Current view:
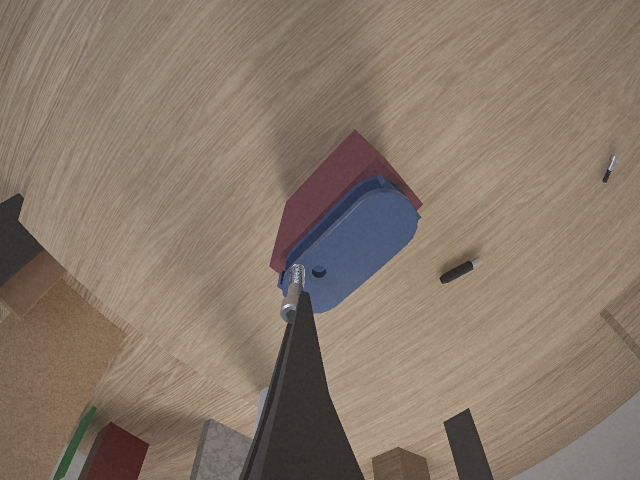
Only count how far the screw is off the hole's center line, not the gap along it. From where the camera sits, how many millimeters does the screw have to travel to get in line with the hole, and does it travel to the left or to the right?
11.8 mm, to the right
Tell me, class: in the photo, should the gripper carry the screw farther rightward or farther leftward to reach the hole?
It should carry it farther rightward.
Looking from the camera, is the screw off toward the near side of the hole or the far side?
Near side
